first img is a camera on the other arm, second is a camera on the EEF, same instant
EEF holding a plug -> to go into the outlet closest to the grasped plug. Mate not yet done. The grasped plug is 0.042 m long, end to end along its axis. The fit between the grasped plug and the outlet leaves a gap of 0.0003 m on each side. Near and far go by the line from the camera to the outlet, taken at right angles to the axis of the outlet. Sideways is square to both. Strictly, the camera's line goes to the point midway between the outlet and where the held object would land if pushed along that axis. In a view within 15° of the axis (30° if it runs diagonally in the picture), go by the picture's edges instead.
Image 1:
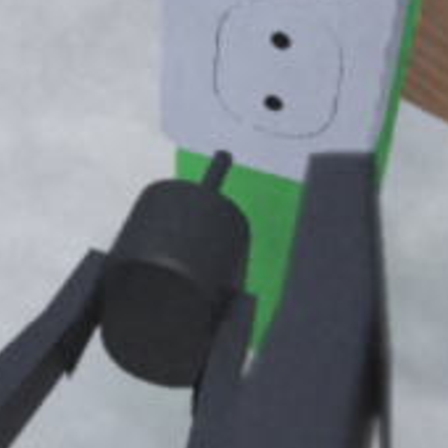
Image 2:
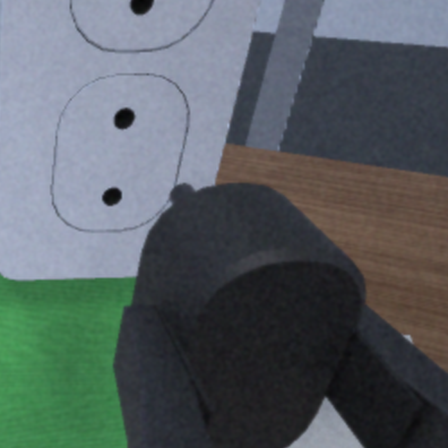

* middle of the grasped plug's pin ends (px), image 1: (221, 188)
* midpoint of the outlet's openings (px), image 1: (277, 72)
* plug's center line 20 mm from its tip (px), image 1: (191, 251)
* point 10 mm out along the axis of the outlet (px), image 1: (264, 98)
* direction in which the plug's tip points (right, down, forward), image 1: [0.26, -0.70, 0.66]
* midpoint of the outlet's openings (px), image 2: (117, 159)
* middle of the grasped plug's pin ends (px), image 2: (170, 240)
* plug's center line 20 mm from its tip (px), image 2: (205, 295)
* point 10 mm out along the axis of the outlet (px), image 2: (128, 175)
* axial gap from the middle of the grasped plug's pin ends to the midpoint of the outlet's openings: 0.0426 m
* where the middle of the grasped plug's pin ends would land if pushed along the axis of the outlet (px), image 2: (118, 159)
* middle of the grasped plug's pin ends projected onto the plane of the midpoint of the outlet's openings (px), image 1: (277, 72)
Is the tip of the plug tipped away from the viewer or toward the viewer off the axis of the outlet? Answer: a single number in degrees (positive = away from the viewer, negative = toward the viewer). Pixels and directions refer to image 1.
0
